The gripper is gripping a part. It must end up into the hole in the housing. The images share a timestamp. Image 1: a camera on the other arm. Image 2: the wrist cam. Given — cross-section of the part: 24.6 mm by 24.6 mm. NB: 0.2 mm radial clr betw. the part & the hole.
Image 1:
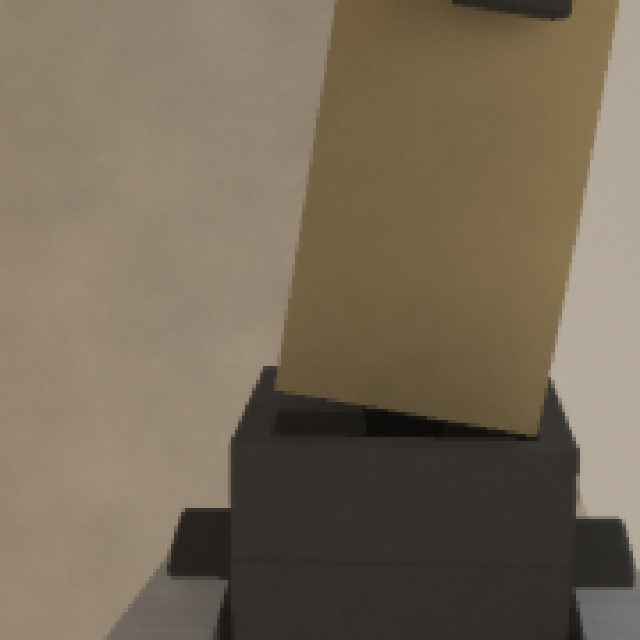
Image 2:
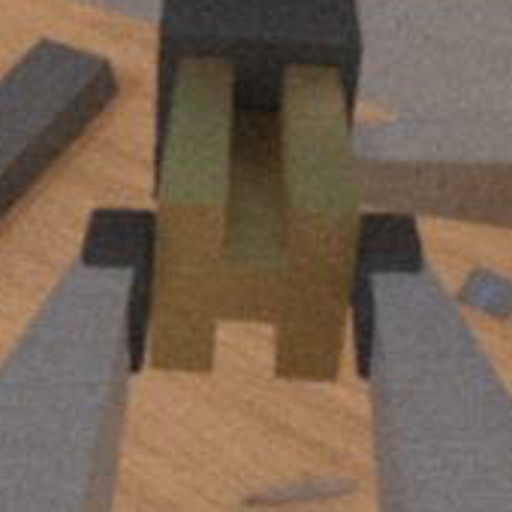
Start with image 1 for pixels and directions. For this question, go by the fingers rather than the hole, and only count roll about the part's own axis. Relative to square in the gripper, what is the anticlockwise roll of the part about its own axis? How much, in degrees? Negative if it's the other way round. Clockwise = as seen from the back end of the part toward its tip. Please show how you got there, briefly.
Across its tip, its midline runs from (285, 361) to (526, 404)
Square in the fingers, that would run from (285, 363) to (525, 402)
So it's rolled about 4° clockwise
So: -4
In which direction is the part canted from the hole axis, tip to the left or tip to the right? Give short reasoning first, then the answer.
Tip at (406, 382)
30 mm back along its center line: (458, 85)
If it were straight, that would be at (409, 81)
The difference has a component of 49.2 px to the right
At about 10.35 px/mm, that's 49.2 / 10.35 = 4.8 mm
Its back end leans asin(4.8 / 30) = 9° that way, so its tip points to the left
So: left
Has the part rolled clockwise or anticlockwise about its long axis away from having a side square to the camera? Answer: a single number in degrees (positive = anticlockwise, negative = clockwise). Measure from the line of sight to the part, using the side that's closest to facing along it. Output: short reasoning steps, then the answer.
Across its tip, its midline runs from (285, 361) to (526, 404)
Square to the camera, that would run from (286, 360) to (526, 405)
So it's rolled about 2° anticlockwise
So: +2
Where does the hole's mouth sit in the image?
(405, 403)
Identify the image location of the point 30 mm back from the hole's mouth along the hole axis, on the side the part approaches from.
(408, 103)
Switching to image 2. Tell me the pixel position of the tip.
(253, 133)
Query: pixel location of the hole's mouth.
(253, 126)
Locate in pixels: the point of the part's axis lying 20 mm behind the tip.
(252, 190)
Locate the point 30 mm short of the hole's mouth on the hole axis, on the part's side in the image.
(251, 243)
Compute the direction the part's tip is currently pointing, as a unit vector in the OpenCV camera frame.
[0.10, -0.46, 0.88]
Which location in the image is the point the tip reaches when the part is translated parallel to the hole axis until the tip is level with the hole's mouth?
(253, 126)
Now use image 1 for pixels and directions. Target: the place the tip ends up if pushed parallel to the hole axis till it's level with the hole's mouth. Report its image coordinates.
(406, 403)
